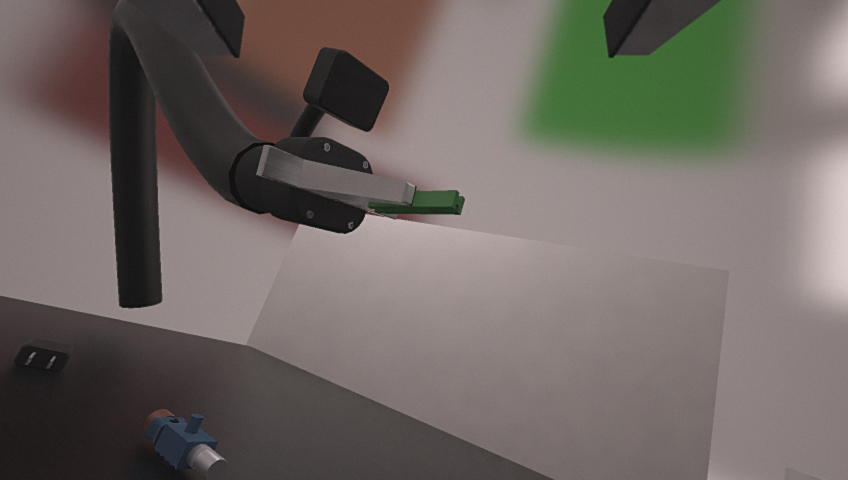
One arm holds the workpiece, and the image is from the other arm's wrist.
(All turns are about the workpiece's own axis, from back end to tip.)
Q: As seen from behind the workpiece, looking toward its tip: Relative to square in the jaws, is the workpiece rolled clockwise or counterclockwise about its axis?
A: Counterclockwise
